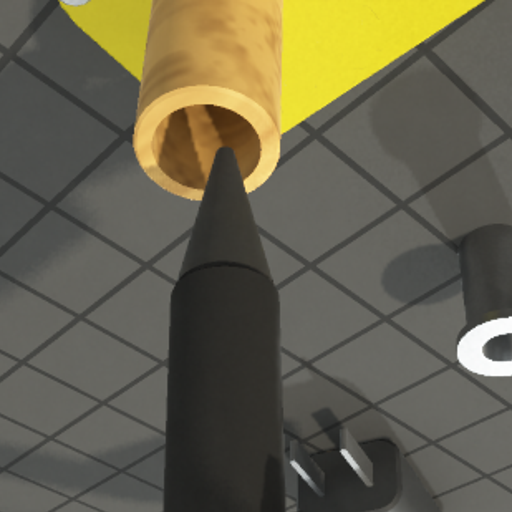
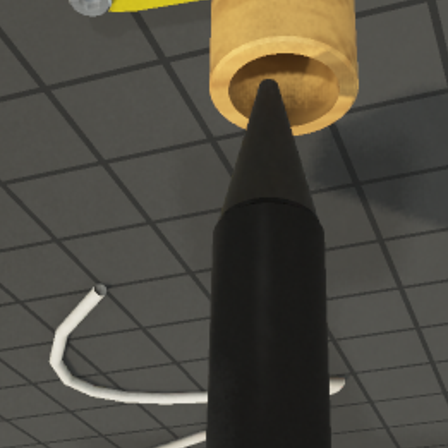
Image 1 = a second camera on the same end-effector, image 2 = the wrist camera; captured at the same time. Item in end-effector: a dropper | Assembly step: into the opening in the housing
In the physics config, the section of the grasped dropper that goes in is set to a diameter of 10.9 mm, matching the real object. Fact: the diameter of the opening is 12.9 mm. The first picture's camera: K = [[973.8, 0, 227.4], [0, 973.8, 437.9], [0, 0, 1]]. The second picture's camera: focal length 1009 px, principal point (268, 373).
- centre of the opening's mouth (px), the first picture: (206, 149)
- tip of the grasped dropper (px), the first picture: (225, 153)
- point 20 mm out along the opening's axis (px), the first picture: (196, 278)
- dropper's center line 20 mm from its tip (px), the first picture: (225, 290)
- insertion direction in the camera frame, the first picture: [0.04, -0.84, 0.53]
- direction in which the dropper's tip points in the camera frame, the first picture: [0.00, -0.88, 0.48]
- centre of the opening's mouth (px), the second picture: (284, 92)
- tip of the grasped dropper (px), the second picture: (268, 85)
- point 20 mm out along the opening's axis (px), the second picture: (286, 240)
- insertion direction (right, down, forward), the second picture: [0.00, -0.91, 0.41]
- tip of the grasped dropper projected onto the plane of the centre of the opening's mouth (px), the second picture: (268, 84)
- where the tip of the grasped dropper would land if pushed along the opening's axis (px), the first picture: (225, 151)
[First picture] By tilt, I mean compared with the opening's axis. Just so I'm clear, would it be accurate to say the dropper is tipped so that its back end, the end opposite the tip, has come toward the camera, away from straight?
No
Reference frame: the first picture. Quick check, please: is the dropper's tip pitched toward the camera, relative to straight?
Yes
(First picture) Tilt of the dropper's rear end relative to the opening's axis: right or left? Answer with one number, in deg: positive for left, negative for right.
-3
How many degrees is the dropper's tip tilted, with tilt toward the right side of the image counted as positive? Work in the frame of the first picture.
-3°
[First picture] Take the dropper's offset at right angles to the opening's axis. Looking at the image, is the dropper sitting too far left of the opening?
No
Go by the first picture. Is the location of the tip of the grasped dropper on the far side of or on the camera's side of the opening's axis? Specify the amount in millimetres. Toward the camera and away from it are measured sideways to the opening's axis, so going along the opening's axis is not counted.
0.2 mm to the far side
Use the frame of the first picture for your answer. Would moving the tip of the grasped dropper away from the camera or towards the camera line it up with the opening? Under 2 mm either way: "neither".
neither
